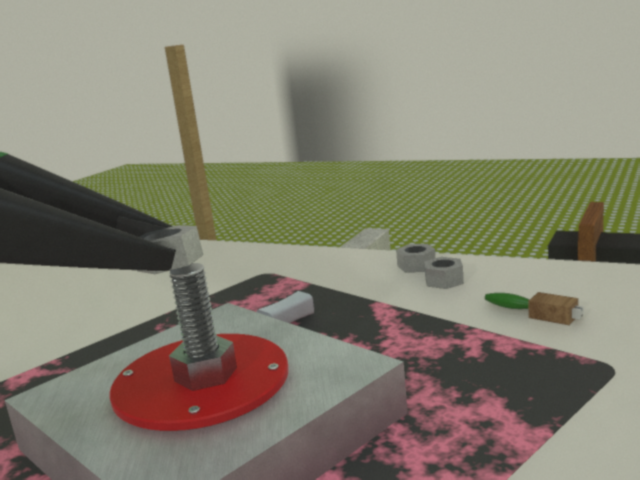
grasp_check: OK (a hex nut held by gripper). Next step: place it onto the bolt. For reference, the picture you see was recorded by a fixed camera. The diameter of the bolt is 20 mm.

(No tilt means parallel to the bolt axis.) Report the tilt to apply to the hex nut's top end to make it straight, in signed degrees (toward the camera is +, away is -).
+4.2°

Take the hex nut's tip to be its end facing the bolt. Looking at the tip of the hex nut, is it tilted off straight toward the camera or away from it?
Toward

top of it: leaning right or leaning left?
left

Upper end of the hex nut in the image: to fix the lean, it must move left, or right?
right

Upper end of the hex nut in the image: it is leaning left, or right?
left

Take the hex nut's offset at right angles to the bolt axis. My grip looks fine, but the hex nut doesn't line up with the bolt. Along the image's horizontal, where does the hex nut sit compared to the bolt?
To the left of it.
